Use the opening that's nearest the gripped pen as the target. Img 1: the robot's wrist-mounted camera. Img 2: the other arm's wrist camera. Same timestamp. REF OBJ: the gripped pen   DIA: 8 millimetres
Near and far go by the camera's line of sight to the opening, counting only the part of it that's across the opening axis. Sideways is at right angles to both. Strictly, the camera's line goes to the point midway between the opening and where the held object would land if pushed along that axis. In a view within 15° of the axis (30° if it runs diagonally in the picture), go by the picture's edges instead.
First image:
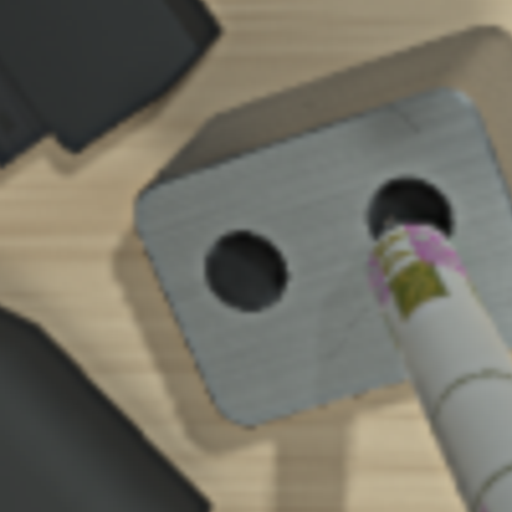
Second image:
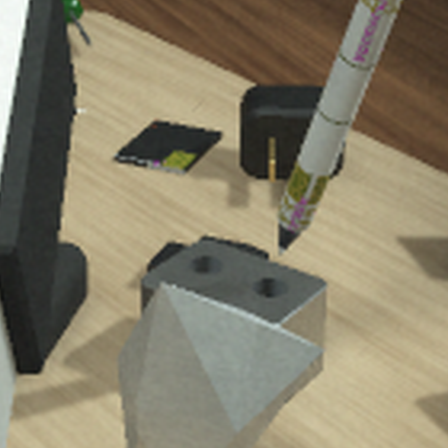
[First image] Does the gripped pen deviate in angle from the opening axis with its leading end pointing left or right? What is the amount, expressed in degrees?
Left, 19 degrees
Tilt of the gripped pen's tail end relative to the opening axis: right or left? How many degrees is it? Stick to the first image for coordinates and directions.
Right, 19 degrees
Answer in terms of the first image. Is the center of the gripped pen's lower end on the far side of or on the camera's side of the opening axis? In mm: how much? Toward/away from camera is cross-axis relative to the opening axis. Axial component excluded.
Camera's side, 2.2 mm
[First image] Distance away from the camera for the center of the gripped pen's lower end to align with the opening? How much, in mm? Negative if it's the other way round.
2.2
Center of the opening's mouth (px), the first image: [410, 219]
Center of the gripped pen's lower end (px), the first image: [390, 222]
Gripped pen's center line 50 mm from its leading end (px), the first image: [500, 452]
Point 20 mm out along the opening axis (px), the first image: [362, 298]
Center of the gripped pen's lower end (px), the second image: [280, 253]
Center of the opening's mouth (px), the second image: [270, 287]
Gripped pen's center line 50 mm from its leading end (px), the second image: [344, 91]
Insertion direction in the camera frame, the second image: [-0.02, 0.95, 0.32]
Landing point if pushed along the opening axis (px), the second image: [278, 284]
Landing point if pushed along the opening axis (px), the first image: [408, 193]
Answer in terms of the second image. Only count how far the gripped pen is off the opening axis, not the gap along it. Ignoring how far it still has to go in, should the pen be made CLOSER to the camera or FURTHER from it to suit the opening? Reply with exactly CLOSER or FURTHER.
CLOSER
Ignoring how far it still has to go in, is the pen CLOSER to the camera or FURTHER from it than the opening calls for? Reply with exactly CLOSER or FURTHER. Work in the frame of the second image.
FURTHER
